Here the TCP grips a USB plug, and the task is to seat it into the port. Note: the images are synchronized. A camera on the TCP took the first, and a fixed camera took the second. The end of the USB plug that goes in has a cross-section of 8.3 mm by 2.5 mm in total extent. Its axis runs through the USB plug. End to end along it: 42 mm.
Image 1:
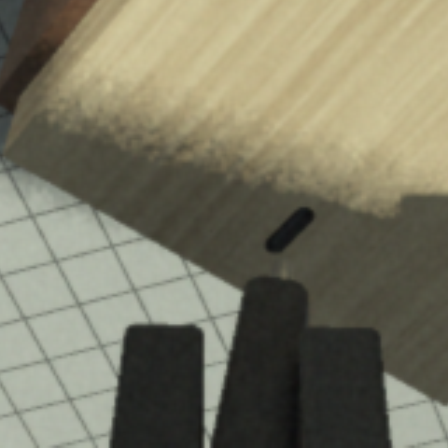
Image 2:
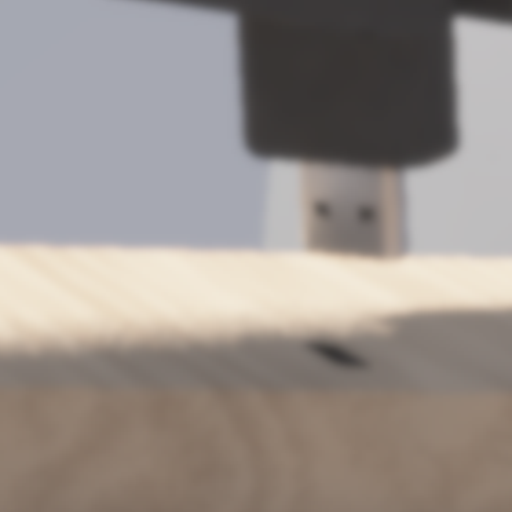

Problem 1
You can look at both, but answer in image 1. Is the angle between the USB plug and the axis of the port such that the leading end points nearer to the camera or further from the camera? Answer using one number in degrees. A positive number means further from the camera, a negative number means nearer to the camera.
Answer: 5

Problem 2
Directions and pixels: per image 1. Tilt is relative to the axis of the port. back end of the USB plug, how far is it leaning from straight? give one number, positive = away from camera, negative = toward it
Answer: -5°

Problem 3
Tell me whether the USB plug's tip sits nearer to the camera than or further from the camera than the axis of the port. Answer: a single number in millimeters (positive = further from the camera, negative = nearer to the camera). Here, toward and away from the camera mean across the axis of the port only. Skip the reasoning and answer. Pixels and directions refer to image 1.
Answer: 1

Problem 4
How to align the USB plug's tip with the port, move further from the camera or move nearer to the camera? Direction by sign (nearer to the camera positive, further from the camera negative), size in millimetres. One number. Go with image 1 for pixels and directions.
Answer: 1

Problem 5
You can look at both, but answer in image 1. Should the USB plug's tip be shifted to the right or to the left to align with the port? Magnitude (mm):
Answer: right, 1 mm

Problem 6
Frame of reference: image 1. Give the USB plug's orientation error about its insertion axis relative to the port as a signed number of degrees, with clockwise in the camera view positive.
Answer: -36°

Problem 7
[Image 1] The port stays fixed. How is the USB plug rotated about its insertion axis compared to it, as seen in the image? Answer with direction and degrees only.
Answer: counterclockwise 36 degrees

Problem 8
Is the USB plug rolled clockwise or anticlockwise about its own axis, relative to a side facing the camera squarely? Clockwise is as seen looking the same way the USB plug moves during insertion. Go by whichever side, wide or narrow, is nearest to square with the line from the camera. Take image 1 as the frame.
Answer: anticlockwise
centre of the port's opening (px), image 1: (289, 230)
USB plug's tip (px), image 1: (283, 285)
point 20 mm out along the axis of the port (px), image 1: (292, 368)
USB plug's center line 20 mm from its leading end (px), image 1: (259, 424)
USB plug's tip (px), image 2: (356, 254)
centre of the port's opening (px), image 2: (337, 355)
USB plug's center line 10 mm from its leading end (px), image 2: (349, 112)
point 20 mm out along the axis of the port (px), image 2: (364, 70)
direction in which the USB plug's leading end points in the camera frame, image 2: [0.05, 0.96, 0.29]
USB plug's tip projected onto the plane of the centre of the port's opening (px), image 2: (346, 359)
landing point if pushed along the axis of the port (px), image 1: (282, 238)
